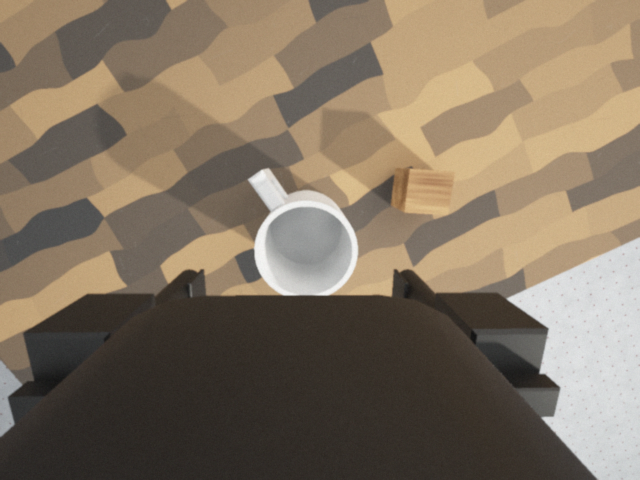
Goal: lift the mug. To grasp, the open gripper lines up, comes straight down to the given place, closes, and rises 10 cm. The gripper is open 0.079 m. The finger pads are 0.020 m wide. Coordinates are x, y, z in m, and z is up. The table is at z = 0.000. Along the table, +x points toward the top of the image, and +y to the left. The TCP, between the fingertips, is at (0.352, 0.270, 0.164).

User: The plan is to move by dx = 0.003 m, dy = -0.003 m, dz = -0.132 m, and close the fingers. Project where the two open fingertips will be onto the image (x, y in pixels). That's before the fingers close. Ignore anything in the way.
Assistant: (258, 223) and (353, 223)

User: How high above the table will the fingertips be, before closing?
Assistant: 0.032 m

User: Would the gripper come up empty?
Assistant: No

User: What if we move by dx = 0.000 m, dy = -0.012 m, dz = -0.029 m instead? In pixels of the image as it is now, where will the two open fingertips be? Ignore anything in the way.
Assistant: (246, 268) and (399, 268)

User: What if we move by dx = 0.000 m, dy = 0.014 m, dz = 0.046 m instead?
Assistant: (104, 357) and (384, 354)

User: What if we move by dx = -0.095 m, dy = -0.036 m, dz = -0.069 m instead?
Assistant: (299, 375) and (409, 373)

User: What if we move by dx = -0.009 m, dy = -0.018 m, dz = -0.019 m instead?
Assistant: (257, 292) and (417, 291)

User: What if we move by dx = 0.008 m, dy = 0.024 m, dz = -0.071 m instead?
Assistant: (200, 234) and (326, 235)

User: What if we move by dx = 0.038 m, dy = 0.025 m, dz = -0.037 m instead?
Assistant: (170, 192) and (327, 194)

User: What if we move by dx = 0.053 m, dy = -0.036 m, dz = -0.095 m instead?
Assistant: (296, 160) and (411, 161)

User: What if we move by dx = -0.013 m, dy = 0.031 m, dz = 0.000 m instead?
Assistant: (135, 320) and (320, 319)
